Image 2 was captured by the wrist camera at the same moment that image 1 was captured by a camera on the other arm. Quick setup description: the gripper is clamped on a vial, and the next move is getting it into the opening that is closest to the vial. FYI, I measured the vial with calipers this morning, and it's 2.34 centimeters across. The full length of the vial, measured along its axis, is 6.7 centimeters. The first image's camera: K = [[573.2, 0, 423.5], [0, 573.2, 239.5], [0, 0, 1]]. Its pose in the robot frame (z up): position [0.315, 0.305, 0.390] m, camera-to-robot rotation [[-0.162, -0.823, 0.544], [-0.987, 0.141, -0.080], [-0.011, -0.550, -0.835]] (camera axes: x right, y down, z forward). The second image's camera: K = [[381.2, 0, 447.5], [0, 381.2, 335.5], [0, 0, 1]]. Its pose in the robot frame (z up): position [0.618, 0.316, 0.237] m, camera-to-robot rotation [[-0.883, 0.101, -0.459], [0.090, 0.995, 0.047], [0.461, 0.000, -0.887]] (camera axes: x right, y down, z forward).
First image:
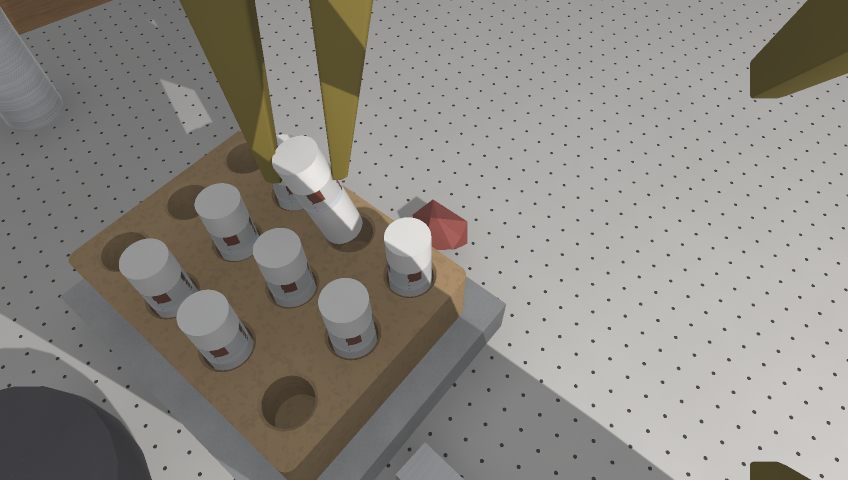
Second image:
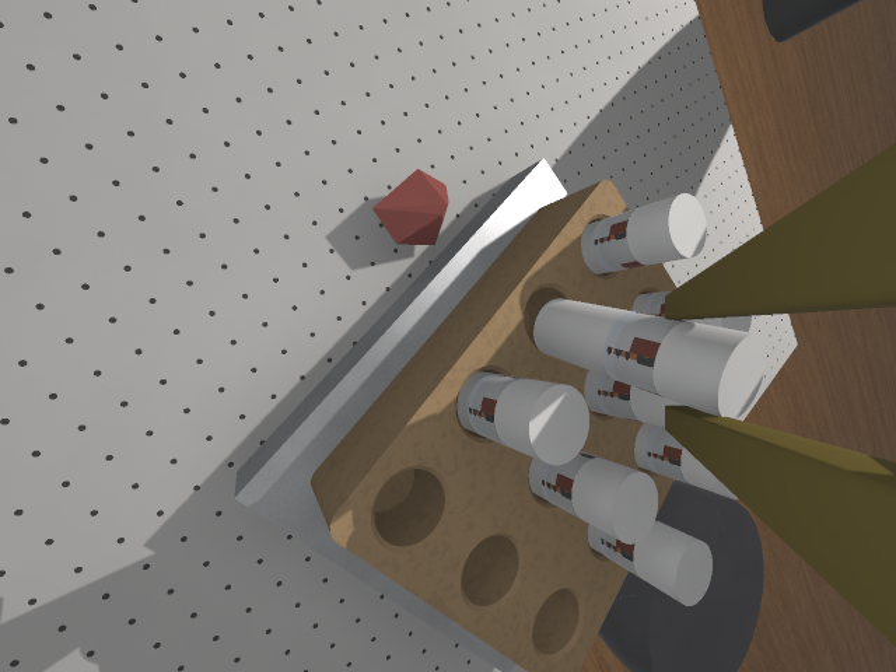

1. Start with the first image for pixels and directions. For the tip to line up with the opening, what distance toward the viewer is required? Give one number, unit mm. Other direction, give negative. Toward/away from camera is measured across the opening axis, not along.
2
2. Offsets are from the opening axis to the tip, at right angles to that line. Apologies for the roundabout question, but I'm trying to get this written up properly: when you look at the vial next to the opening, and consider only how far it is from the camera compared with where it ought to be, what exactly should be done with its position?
Move it closer to the camera
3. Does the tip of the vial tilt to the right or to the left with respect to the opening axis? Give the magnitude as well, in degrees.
right, 13 deg
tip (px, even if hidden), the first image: [343, 226]
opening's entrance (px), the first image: [350, 230]
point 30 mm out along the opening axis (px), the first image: [343, 199]
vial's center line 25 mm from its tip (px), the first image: [327, 203]
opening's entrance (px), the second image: [552, 318]
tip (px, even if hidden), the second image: [553, 326]
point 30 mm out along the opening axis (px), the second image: [613, 314]
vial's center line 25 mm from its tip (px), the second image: [605, 340]
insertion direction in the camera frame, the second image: [-0.46, 0.00, 0.89]
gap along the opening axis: 2 mm
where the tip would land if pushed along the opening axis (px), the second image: [549, 326]
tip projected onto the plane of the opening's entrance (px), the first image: [344, 229]
